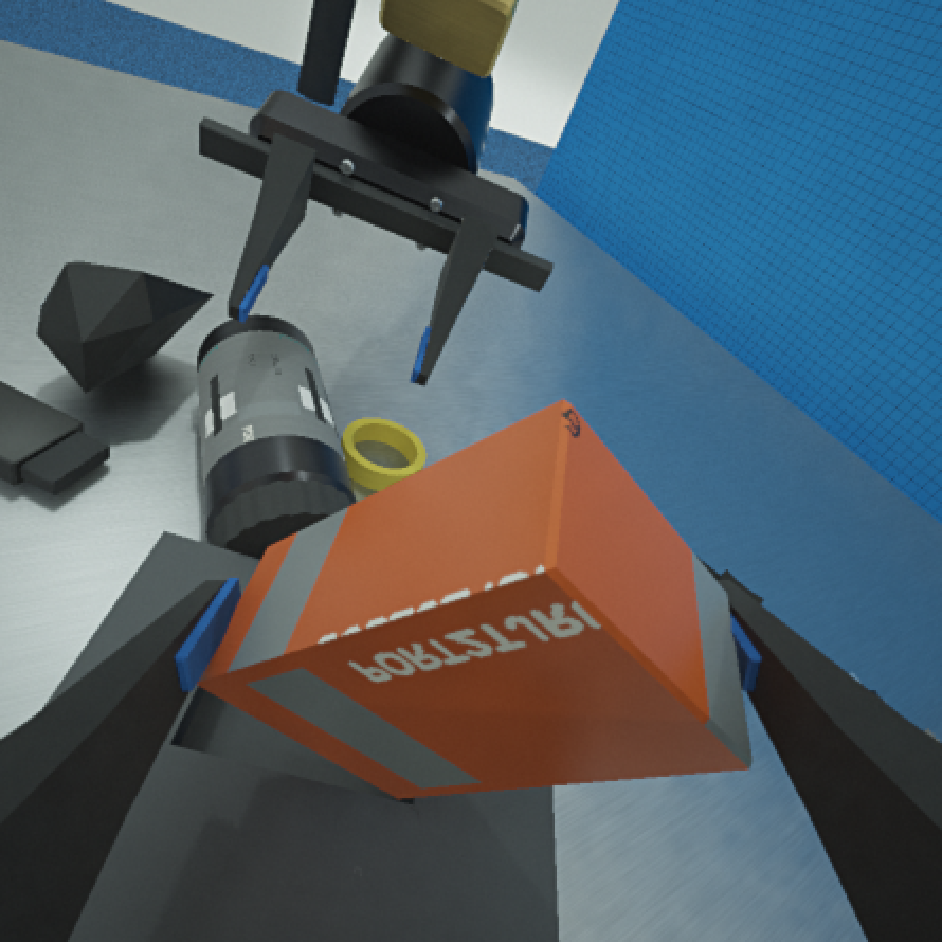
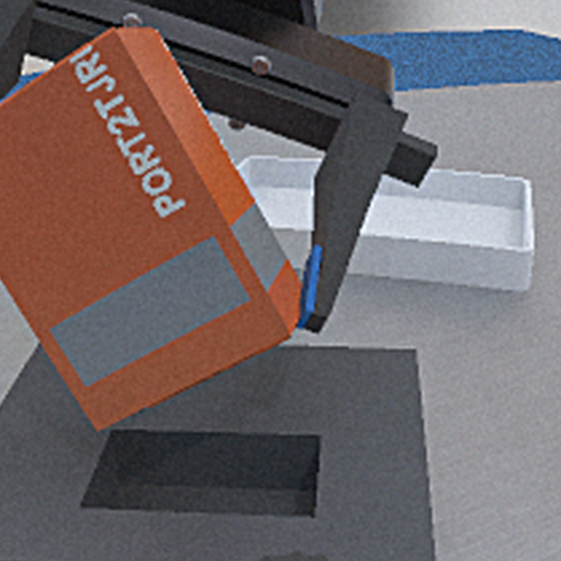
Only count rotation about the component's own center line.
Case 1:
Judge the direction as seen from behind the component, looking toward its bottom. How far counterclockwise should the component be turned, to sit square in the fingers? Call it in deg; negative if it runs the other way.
+16.3
